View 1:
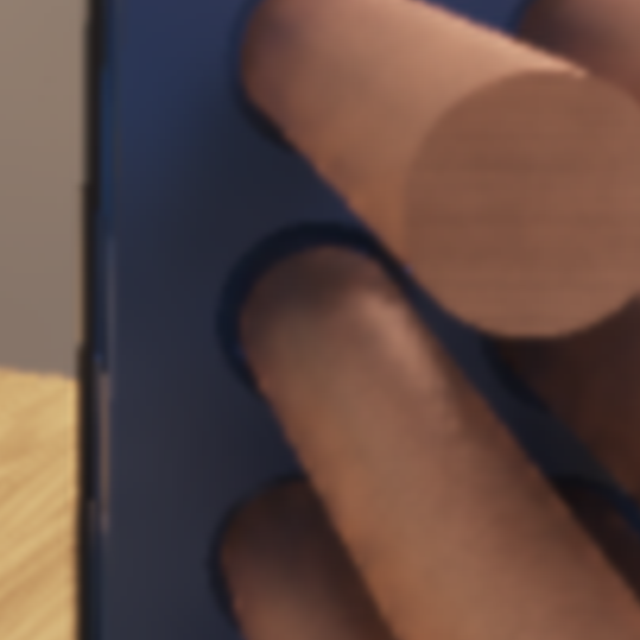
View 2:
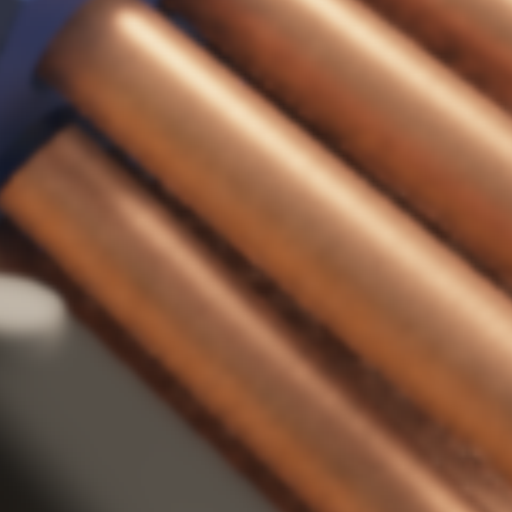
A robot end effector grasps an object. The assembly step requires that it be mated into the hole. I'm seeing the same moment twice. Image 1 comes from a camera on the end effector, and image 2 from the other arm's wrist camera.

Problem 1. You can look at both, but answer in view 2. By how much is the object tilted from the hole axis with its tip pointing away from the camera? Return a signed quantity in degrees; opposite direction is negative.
-11
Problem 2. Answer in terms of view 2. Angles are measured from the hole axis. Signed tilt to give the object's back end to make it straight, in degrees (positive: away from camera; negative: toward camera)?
-11°
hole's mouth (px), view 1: (316, 318)
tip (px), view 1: (319, 323)
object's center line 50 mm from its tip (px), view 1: (486, 581)
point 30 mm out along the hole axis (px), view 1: (370, 404)
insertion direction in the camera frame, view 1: [0.04, -0.24, 0.97]
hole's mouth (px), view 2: (26, 156)
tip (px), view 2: (34, 164)
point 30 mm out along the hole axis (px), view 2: (187, 303)
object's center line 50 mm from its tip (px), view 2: (311, 426)
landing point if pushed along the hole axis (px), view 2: (26, 156)
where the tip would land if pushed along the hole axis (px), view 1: (317, 319)
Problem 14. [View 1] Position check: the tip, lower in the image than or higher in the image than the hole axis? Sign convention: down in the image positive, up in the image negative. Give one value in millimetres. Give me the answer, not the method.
0
